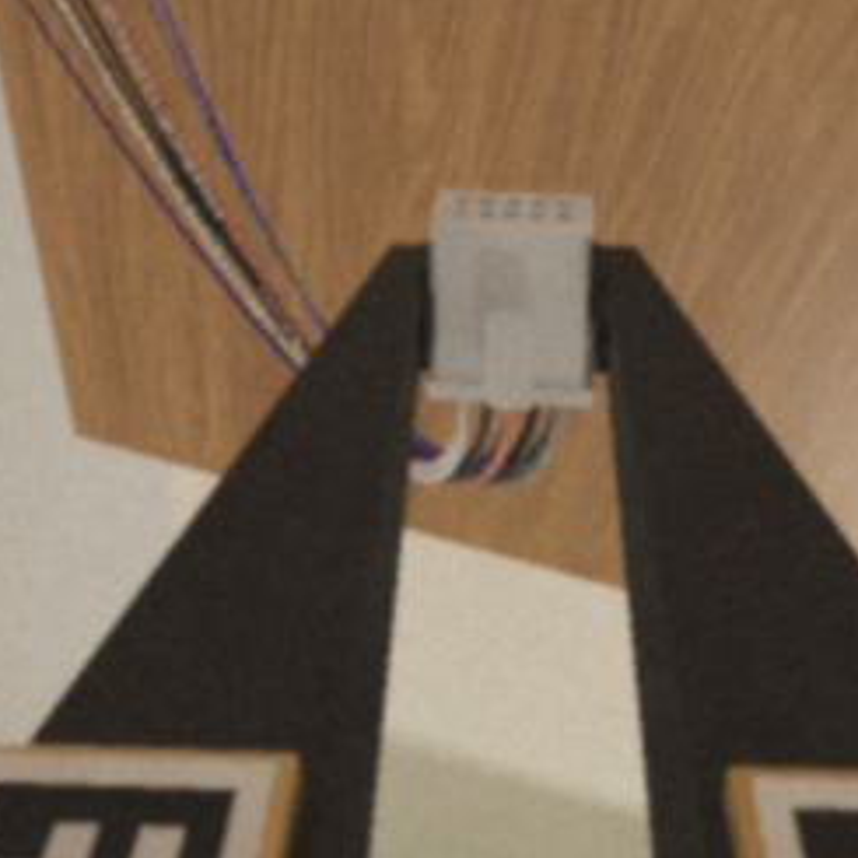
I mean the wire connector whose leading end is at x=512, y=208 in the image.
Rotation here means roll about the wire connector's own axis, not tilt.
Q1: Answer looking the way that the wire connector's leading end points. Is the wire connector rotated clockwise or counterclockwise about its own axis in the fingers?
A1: Counterclockwise

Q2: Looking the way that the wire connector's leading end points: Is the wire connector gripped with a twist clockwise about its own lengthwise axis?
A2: No

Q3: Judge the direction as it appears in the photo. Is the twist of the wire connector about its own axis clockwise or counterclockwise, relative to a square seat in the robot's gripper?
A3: Clockwise
